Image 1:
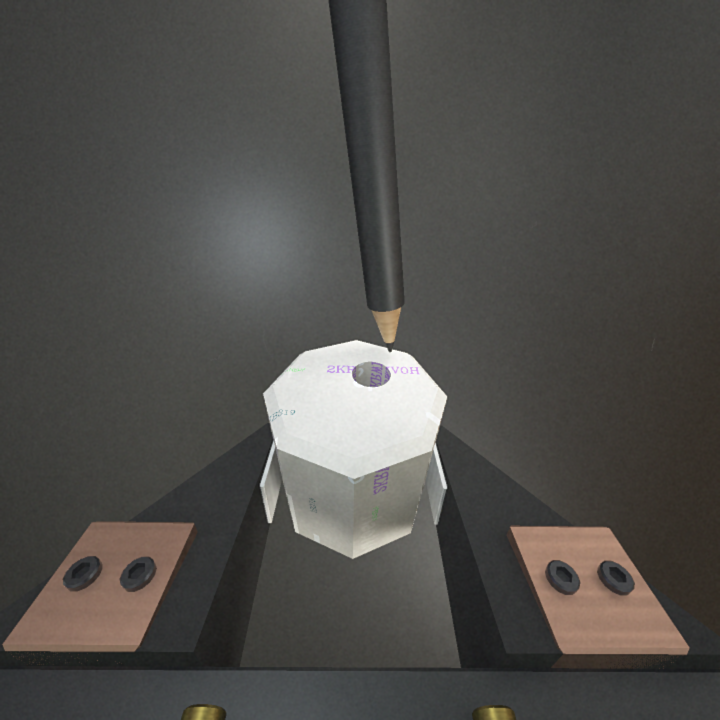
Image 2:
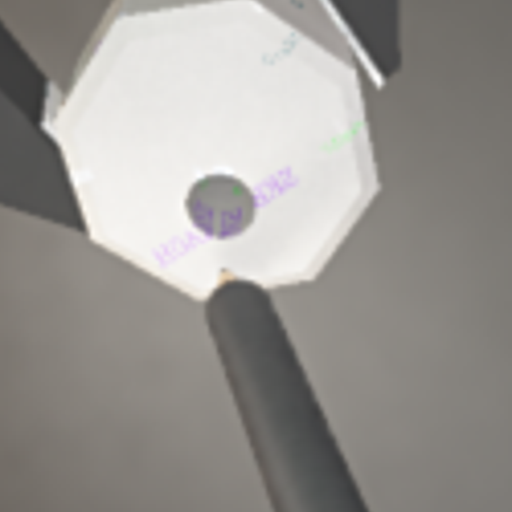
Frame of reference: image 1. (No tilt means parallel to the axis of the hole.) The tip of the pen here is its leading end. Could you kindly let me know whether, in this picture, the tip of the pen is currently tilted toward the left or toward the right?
The tip is tilted toward the right.
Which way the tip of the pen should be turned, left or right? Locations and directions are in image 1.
It should be turned to the left.
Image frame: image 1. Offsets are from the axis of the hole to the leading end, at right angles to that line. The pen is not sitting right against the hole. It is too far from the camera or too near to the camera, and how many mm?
Too far from the camera, by 7 mm.
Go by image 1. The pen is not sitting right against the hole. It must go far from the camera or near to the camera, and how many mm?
Near to the camera, by 7 mm.
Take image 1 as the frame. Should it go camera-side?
Yes.
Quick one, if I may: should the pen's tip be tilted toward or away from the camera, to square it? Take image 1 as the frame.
Away
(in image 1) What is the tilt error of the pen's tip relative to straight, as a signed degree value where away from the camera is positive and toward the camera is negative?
-4°
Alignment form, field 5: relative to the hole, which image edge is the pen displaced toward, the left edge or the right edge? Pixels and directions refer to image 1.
Right edge
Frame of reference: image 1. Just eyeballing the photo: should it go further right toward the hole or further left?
It should go further left.
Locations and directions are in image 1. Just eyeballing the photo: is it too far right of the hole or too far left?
It's too far right.
